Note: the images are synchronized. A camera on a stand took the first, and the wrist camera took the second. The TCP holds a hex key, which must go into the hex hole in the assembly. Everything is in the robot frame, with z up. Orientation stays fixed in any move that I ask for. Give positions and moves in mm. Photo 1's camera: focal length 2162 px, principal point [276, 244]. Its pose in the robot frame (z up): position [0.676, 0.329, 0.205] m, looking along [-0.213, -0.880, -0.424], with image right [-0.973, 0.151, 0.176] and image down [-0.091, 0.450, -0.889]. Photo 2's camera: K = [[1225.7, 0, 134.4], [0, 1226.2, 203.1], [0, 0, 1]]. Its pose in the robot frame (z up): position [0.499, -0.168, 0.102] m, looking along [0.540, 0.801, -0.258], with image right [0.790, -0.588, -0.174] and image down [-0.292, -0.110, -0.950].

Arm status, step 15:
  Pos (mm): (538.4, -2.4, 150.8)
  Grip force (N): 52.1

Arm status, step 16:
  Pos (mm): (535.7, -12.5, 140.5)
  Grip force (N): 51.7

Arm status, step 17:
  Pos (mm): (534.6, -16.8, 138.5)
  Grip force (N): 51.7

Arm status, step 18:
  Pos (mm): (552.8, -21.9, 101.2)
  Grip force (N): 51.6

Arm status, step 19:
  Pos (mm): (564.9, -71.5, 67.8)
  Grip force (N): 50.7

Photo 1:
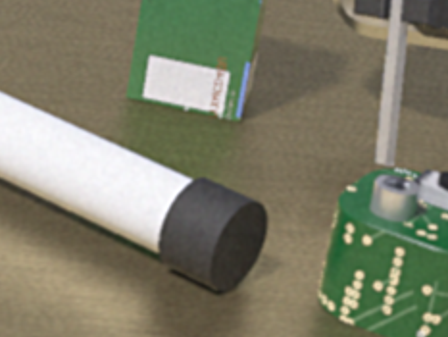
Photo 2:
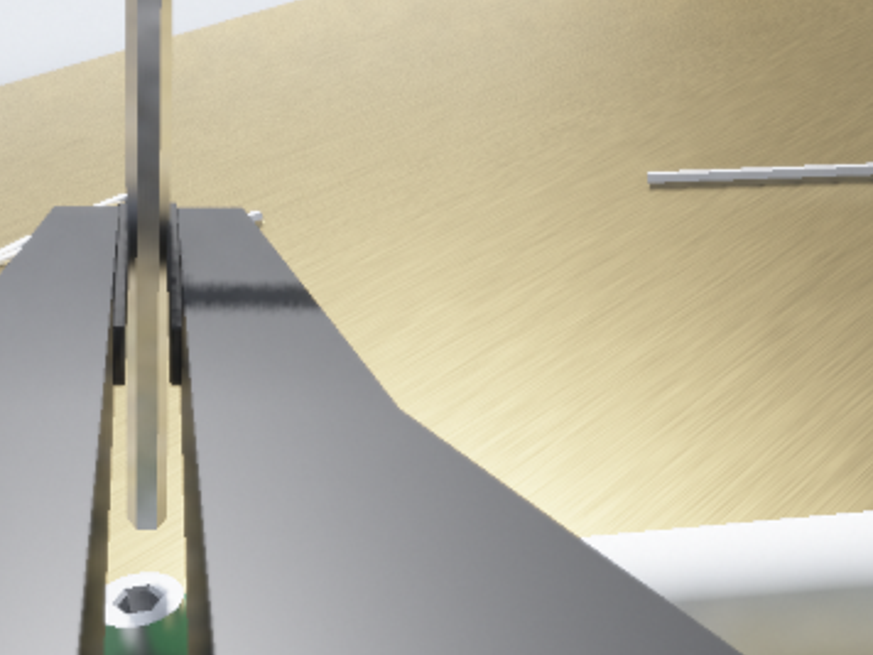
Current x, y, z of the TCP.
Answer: (564.9, -71.5, 67.8)

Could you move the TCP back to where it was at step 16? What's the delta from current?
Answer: (-29.2, 59.0, 72.7)

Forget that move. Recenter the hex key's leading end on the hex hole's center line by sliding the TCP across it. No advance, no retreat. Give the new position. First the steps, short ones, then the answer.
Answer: Now at (564.9, -71.5, 67.8)
Move by (-4.8, -3.1, 0.0)
x: 564.9 - 4.8 = 560.1
y: -71.5 - 3.1 = -74.6
z: 67.8 + 0.0 = 67.8
Final answer: (560.1, -74.6, 67.8)

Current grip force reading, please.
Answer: 50.7 N
